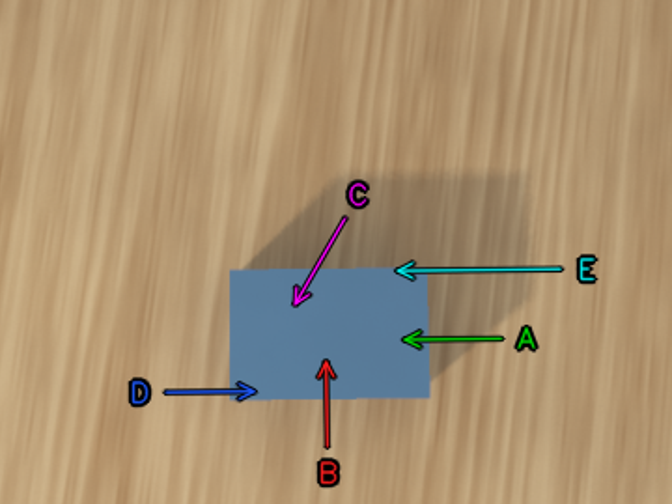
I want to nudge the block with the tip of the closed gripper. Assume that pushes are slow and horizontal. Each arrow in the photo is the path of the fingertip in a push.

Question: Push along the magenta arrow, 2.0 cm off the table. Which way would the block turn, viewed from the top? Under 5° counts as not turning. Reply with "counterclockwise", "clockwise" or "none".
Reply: counterclockwise
